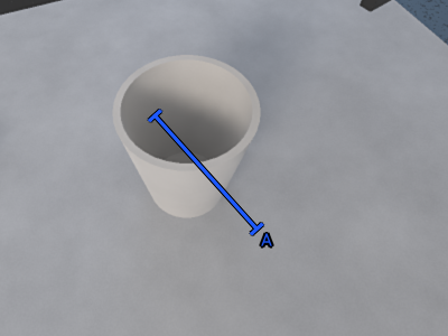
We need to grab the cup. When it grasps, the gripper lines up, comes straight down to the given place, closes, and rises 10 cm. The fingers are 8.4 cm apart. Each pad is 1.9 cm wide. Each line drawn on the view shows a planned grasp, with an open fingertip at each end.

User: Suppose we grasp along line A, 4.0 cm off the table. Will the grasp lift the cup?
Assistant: No.
